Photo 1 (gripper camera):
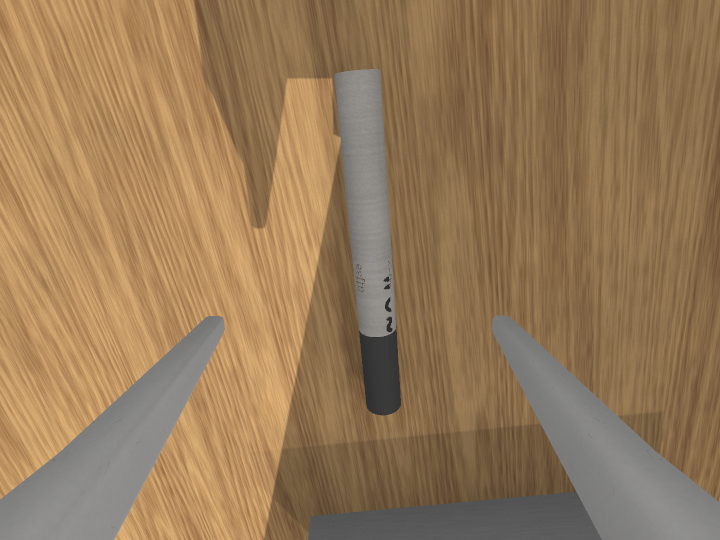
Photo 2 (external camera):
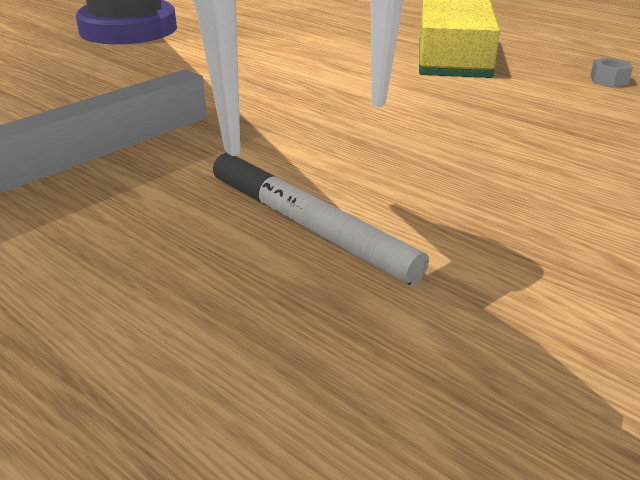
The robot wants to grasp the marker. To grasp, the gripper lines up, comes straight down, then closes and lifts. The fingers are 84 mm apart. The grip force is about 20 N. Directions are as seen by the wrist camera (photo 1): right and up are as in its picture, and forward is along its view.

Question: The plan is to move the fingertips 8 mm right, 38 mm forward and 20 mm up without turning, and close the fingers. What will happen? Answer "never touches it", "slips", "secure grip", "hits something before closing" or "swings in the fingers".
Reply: secure grip
